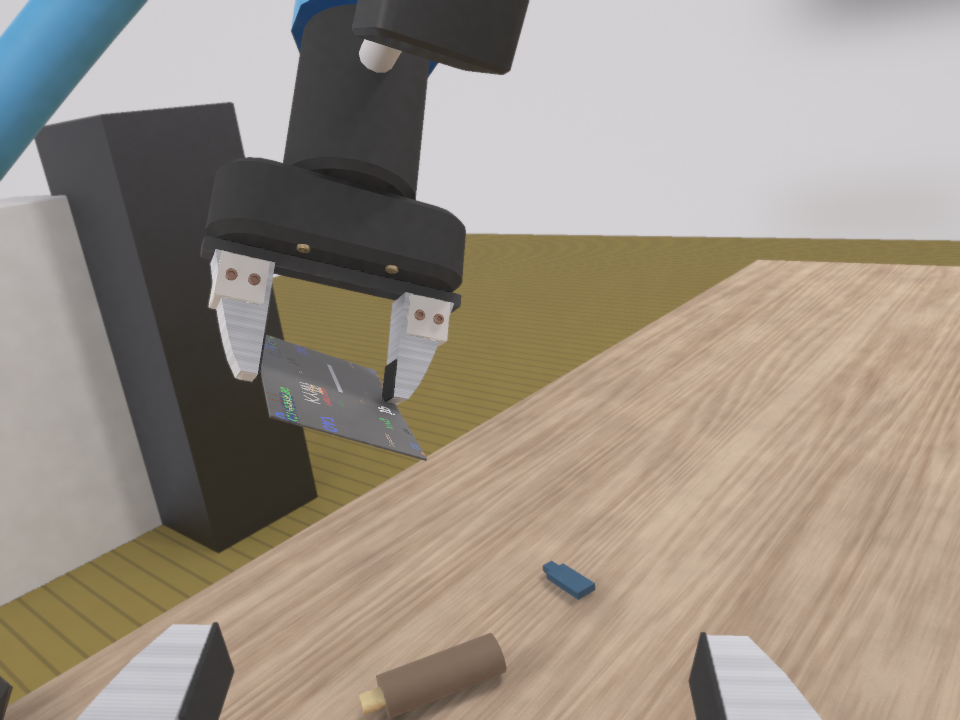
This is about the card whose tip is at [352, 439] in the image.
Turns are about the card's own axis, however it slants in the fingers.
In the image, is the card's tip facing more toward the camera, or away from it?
Toward
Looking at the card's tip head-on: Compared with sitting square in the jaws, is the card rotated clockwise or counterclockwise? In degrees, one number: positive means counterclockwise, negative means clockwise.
-8
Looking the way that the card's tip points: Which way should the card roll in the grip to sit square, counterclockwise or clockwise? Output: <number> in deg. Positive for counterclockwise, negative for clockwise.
-8
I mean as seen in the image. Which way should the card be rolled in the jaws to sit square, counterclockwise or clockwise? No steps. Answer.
Counterclockwise
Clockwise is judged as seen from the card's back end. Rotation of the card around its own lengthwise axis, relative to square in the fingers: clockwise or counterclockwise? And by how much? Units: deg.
Counterclockwise, 8°
